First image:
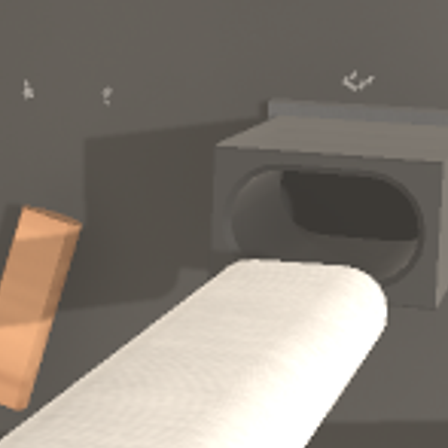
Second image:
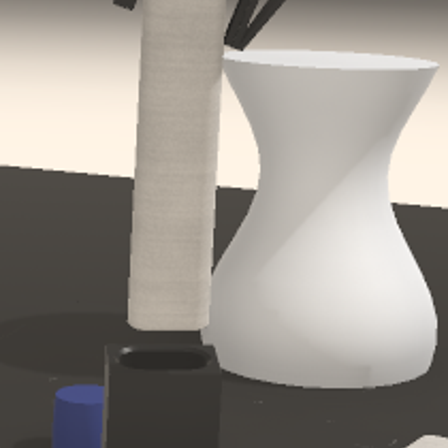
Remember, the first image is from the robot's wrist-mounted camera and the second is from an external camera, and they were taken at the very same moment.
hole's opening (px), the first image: (321, 226)
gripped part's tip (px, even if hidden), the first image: (299, 304)
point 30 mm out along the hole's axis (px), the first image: (271, 269)
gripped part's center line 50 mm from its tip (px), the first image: (192, 414)
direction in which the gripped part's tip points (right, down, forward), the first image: [0.32, -0.10, 0.94]
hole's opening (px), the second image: (163, 357)
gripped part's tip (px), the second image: (168, 323)
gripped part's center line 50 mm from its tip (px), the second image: (177, 145)
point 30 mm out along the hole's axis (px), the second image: (168, 254)
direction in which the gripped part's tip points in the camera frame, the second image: [-0.05, 0.99, 0.12]
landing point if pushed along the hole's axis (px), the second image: (165, 369)
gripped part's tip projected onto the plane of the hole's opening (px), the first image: (319, 284)
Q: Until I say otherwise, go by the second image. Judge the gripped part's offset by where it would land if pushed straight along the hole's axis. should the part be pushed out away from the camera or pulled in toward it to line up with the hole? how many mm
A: pushed out away from the camera, 7.8 mm
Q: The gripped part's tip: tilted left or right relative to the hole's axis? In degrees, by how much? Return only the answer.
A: 0.0 degrees
